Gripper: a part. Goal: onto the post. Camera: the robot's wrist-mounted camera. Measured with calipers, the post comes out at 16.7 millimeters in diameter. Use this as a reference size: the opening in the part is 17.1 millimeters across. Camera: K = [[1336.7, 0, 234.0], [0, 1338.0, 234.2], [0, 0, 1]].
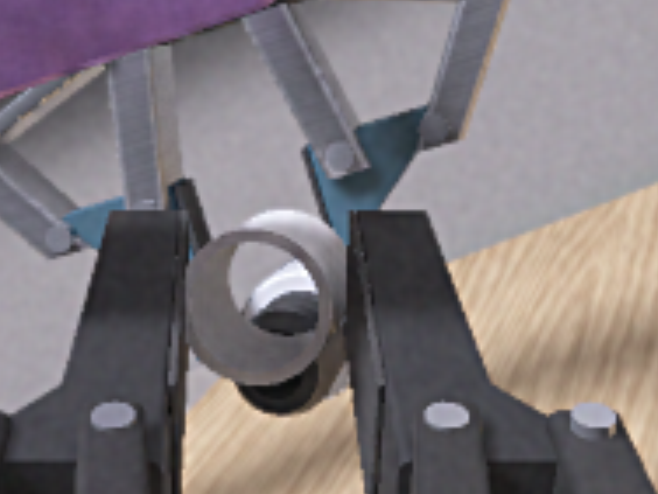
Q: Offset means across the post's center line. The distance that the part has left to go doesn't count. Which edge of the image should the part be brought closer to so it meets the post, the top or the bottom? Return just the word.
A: bottom
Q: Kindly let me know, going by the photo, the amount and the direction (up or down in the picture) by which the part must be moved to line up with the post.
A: Down, 14.1 mm
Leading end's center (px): (285, 279)
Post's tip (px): (275, 372)
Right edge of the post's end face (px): (318, 374)
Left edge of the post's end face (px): (232, 370)
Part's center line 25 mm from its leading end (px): (254, 307)
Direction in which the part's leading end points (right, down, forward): [0.20, -0.11, 0.97]
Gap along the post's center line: 0.2 mm
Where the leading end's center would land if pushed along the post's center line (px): (286, 278)
